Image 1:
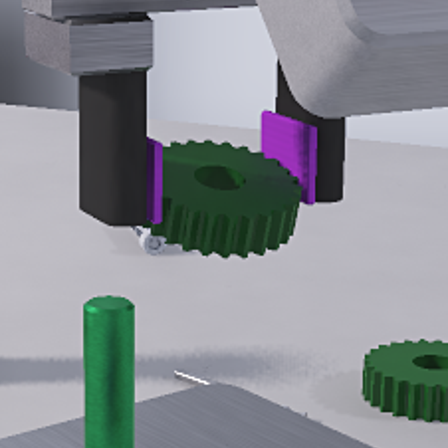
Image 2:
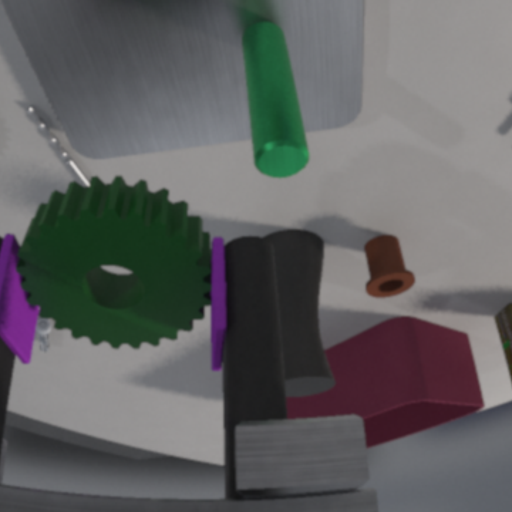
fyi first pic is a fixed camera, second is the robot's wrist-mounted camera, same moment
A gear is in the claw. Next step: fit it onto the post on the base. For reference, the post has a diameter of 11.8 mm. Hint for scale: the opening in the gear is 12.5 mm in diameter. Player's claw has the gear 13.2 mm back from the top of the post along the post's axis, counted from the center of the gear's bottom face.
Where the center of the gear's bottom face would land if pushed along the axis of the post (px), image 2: (124, 203)
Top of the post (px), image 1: (108, 302)

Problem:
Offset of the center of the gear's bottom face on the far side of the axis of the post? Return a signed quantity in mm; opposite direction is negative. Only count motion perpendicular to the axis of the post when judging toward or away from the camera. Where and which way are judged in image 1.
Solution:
27.7

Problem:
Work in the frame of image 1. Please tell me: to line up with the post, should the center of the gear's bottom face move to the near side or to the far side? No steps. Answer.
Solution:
Near side
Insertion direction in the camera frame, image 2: [0.00, -0.74, 0.68]
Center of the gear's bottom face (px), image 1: (213, 215)
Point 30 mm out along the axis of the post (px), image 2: (298, 291)
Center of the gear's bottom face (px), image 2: (119, 253)
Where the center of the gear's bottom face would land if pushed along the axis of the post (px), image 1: (212, 268)

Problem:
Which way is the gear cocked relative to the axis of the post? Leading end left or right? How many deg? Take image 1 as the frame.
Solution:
Left, 7°

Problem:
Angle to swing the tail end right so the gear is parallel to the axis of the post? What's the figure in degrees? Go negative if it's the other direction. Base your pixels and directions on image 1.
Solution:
-7

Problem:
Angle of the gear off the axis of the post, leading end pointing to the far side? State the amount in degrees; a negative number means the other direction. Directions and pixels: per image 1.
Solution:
14

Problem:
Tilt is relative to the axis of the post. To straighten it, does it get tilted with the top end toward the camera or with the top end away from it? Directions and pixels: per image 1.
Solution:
Top away
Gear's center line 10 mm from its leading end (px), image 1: (219, 179)

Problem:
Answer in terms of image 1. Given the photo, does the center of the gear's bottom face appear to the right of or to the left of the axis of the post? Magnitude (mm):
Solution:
Right, 24.3 mm
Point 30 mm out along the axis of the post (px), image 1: (108, 174)
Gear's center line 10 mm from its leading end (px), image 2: (113, 286)
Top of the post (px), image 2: (282, 162)
